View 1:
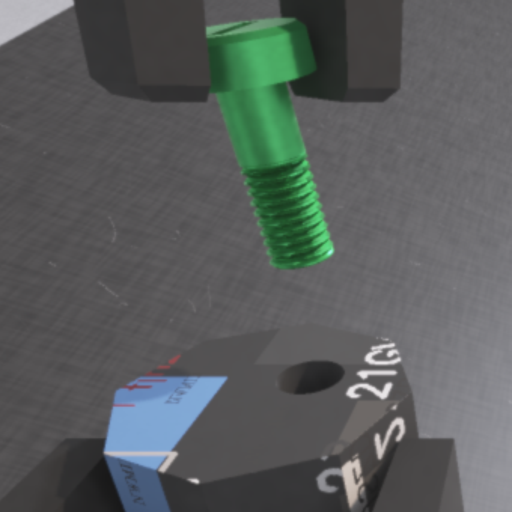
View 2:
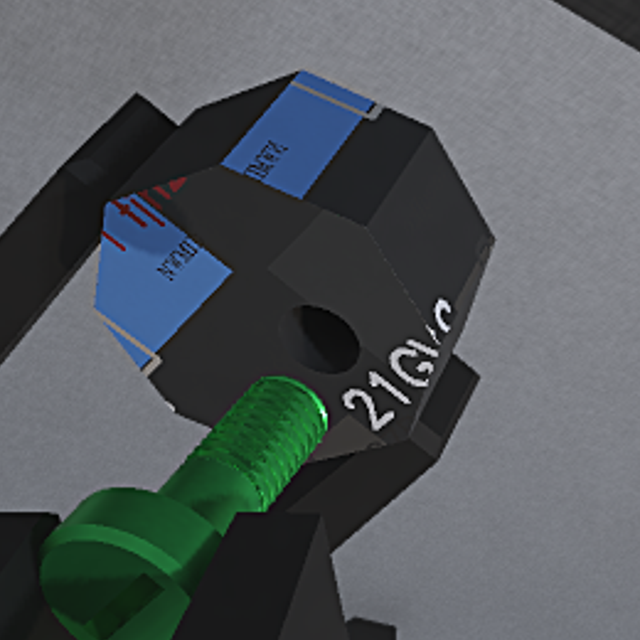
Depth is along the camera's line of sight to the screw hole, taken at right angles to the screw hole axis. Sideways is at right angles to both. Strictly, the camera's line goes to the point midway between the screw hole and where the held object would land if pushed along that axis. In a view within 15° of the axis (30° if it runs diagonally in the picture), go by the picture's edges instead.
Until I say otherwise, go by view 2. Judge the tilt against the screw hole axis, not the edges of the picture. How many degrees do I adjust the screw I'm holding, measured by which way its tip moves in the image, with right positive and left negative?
-6°

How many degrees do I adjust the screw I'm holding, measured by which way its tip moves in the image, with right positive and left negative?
-6°

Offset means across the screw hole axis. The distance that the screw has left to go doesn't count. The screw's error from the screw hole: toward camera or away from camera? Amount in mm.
Toward camera, 4.8 mm.

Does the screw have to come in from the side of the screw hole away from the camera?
No

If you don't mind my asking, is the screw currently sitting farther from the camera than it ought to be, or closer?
closer

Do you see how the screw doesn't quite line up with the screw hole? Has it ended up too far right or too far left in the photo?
It's ended up too far right.

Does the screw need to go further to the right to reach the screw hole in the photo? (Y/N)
N

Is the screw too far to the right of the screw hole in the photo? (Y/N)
Y

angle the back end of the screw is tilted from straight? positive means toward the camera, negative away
+2°

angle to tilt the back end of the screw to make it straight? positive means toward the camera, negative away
-2°

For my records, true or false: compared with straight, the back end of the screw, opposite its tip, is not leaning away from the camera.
True
